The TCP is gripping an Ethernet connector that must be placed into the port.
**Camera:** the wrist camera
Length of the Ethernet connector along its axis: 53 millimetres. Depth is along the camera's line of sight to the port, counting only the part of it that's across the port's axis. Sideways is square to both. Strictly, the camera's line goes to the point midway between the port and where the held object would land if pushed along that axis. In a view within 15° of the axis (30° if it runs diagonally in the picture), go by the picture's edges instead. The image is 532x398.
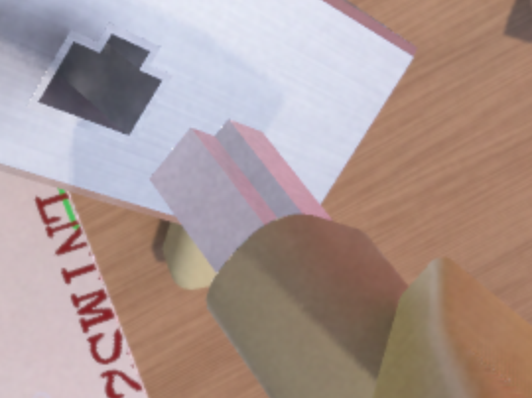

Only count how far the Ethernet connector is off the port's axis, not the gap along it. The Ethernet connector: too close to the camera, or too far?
Too far
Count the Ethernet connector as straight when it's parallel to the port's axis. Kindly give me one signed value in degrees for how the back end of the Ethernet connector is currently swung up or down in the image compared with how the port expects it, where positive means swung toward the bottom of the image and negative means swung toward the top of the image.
+10°
